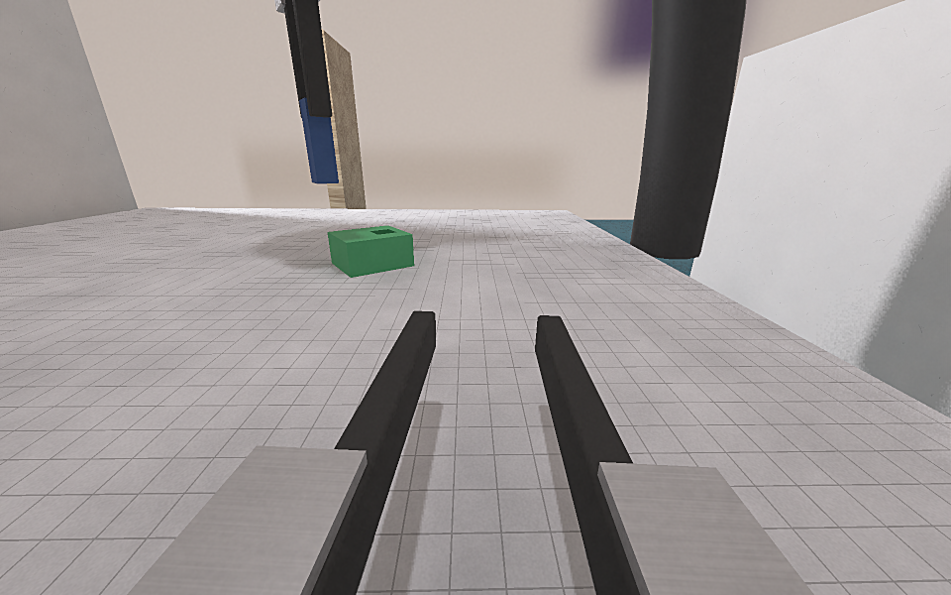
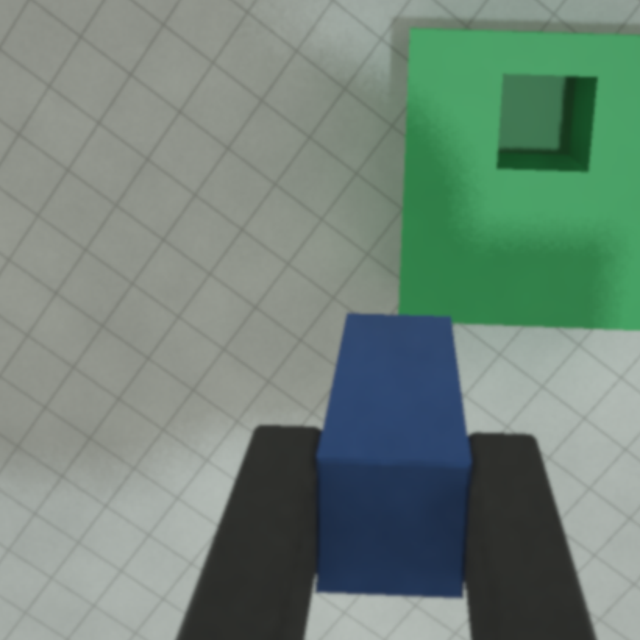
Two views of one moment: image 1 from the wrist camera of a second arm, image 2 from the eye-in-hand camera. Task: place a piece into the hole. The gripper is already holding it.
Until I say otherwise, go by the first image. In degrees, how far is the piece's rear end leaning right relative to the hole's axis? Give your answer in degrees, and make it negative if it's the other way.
0

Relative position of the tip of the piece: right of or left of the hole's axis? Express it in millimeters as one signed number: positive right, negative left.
-41

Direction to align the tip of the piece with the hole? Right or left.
right
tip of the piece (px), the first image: x=325, y=183
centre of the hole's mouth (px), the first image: x=383, y=231
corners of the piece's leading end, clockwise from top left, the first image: x=312, y=182, x=332, y=182, x=338, y=183, x=317, y=184
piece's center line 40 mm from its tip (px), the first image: x=317, y=128
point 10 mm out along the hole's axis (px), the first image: x=382, y=220
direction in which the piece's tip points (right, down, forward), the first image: [-0.01, 0.93, 0.37]
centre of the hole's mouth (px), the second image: x=546, y=123
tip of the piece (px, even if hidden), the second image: x=397, y=363
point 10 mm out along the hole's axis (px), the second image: x=553, y=129
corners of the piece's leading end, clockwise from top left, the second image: x=349, y=314, x=448, y=318, x=443, y=410, x=347, y=407
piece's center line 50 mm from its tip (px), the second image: x=392, y=494
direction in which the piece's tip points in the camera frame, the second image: [0.04, -0.32, 0.95]
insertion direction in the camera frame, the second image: [0.04, -0.32, 0.95]
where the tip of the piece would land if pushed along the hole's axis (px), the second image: x=399, y=301
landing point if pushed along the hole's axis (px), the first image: x=332, y=231
